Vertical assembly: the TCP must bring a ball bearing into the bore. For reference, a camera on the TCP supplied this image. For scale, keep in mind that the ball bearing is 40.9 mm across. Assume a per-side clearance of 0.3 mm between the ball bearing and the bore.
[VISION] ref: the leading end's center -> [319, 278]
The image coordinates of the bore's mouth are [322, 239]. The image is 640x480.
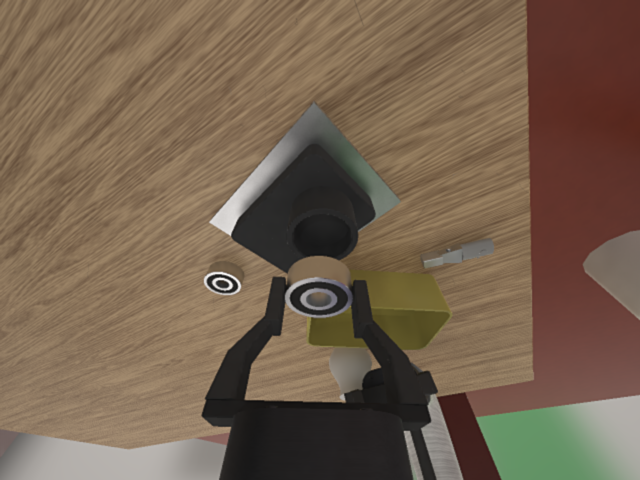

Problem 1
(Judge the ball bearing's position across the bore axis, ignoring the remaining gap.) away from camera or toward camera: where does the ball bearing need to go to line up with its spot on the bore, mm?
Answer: toward camera, 10.6 mm
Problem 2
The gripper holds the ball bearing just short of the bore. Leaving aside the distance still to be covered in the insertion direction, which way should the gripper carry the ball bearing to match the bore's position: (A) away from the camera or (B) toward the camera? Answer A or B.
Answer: B
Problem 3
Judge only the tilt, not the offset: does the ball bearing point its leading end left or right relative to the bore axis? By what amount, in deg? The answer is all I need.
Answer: Right, 1 degree
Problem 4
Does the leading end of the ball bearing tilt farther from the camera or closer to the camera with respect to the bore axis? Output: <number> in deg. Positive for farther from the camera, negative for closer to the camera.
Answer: -1
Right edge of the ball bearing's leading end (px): [350, 278]
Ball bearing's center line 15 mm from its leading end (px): [318, 297]
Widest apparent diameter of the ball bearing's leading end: 63 px
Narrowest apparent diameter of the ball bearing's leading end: 40 px
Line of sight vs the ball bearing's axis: 51 degrees
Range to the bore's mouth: 16.5 cm
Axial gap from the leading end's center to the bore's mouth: 26.3 mm
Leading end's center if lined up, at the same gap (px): [323, 266]
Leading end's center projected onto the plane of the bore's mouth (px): [319, 250]
